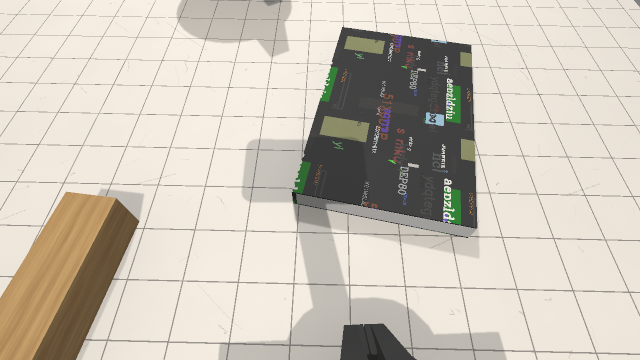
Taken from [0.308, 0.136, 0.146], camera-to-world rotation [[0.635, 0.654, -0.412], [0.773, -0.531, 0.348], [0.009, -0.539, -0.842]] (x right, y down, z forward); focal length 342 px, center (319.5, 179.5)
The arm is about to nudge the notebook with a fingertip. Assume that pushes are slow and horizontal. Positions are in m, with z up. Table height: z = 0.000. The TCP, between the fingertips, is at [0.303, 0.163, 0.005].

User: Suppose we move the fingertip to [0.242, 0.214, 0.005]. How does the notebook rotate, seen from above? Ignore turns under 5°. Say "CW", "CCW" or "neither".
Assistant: CW

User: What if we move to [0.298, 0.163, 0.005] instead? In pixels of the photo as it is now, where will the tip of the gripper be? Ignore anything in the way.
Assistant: [353, 322]
